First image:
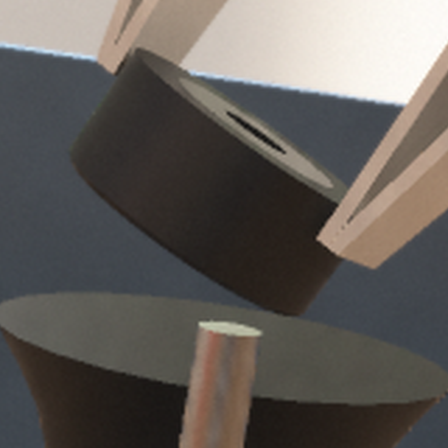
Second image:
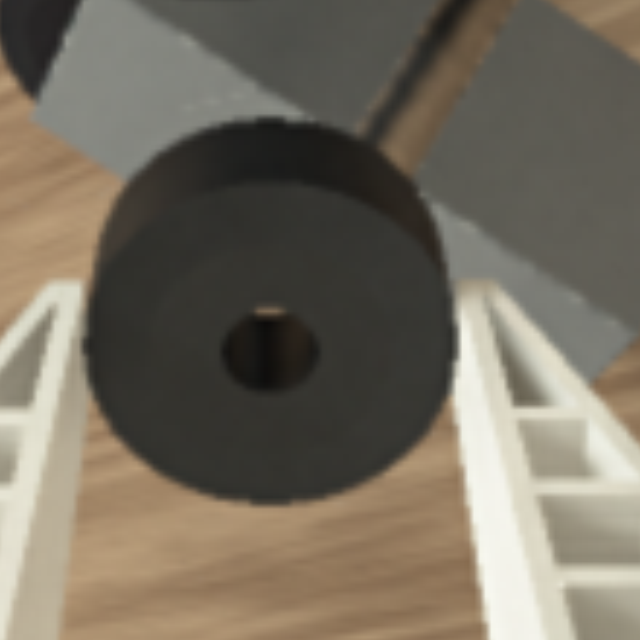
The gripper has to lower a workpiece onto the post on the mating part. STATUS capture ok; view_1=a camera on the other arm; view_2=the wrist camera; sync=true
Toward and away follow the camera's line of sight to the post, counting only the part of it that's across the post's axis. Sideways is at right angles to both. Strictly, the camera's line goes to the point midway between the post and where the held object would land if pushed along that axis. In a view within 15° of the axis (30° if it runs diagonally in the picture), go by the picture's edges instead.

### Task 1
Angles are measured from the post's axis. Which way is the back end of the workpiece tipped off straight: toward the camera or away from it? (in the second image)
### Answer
The back end is tipped toward the camera.
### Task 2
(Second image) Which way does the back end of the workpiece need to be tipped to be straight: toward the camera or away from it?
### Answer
The back end needs to be tipped away from the camera.
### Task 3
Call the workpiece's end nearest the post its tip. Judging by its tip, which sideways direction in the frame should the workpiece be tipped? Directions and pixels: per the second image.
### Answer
Right
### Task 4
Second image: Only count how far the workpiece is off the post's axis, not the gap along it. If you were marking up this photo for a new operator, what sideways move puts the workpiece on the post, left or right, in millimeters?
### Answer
Right, 3.5 mm
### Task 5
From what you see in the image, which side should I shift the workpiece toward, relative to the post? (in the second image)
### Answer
The right
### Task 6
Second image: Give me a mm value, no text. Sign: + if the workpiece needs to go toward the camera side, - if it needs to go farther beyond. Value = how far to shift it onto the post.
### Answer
6.9
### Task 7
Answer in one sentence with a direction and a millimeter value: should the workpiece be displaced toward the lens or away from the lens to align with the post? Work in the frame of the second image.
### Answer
It should be displaced 6.9 mm toward the lens.
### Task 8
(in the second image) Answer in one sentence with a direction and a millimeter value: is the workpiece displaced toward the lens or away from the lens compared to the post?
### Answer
It is displaced 6.9 mm away from the lens.
